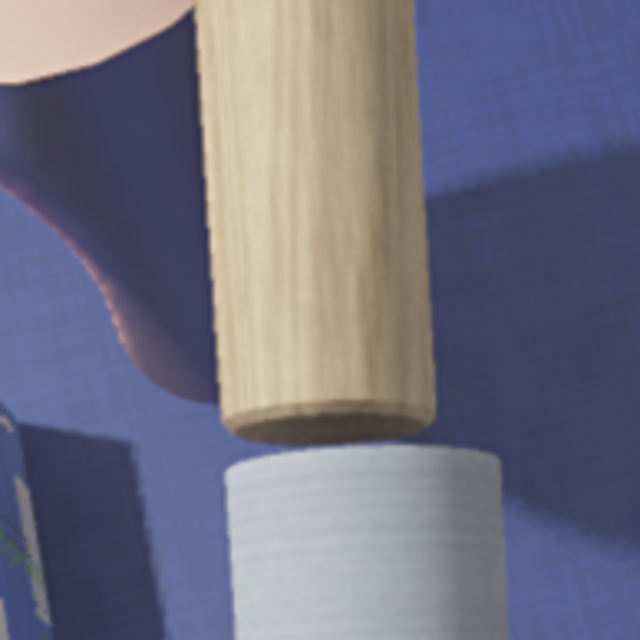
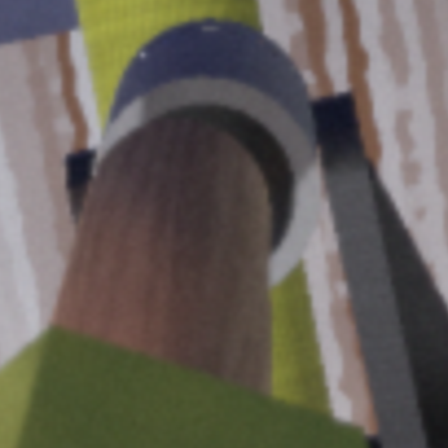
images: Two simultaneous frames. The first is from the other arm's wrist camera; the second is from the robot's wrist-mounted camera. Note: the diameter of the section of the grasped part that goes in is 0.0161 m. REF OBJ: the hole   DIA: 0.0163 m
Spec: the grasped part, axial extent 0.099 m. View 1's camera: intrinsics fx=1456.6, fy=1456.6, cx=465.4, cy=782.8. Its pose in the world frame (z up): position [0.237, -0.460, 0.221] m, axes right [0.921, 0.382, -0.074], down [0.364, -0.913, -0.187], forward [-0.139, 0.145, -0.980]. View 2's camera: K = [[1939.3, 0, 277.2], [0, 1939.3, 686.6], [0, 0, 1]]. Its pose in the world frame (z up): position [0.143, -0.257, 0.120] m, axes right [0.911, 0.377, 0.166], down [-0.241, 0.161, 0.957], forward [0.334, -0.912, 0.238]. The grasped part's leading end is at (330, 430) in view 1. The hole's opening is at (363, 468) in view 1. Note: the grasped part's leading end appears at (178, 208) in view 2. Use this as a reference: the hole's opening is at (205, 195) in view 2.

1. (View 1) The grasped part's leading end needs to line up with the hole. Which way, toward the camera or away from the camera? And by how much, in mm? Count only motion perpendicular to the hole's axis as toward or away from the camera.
0 mm

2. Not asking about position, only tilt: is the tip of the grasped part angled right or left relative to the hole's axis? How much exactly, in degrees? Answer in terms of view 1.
0 degrees
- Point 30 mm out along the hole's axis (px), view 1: (340, 61)
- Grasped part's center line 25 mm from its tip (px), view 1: (310, 91)
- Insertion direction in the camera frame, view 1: [0.05, 1.00, 0.07]
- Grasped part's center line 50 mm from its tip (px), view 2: (151, 413)
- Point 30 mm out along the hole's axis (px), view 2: (196, 299)
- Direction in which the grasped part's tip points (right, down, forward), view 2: [-0.01, -0.49, 0.87]
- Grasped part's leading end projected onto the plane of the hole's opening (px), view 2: (179, 199)
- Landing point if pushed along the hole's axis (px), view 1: (333, 470)

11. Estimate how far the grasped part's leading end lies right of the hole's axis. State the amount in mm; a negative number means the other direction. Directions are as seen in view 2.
-2

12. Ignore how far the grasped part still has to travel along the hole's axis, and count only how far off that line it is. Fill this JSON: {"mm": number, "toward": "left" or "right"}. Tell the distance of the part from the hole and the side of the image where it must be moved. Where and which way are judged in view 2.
{"mm": 2, "toward": "right"}
